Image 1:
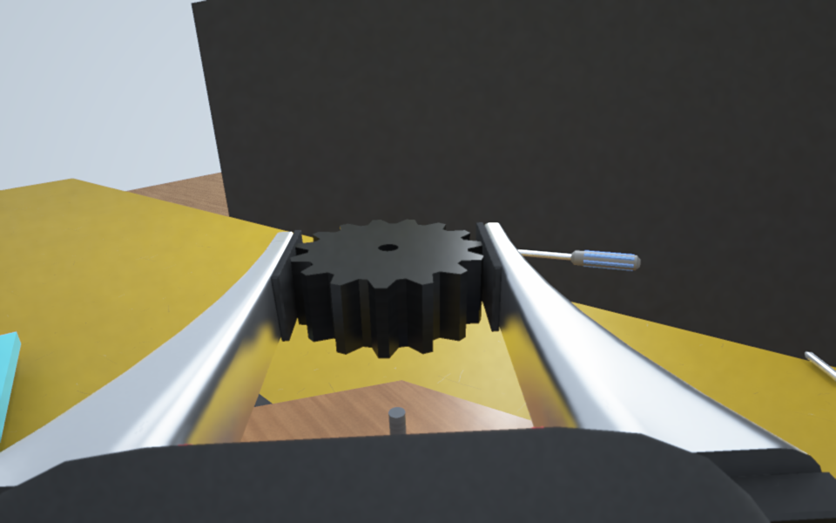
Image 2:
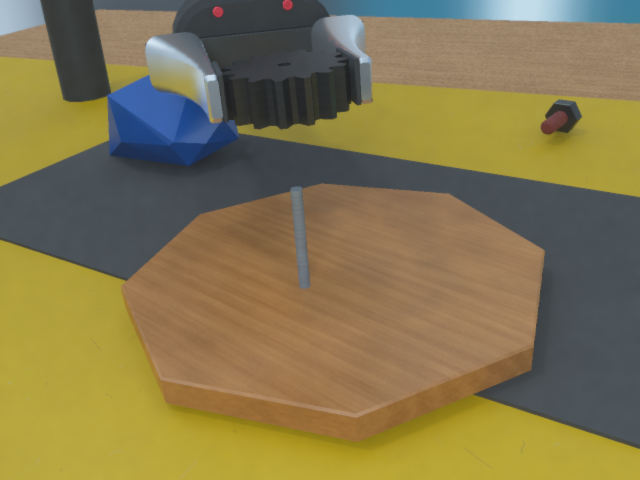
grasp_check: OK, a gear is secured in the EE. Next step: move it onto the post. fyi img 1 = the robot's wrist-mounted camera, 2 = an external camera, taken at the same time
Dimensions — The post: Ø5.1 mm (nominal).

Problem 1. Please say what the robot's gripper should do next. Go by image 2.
It's lined up and straight, so push it straight on.
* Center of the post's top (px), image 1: (396, 412)
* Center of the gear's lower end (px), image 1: (390, 308)
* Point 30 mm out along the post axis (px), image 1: (391, 323)
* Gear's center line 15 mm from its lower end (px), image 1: (388, 257)
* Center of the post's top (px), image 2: (296, 188)
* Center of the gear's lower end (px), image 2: (289, 108)
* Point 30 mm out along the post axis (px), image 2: (290, 120)
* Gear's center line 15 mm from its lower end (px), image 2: (284, 71)
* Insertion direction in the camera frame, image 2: [0.06, 0.88, 0.46]
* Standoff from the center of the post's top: 34.6 mm
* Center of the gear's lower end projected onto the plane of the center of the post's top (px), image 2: (296, 188)
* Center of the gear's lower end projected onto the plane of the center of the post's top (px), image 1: (397, 412)
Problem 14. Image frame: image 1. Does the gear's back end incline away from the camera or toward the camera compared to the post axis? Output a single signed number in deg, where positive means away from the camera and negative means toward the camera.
-1
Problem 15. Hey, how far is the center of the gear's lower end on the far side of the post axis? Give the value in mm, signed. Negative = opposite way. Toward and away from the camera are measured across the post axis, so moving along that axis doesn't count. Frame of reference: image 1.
0.0
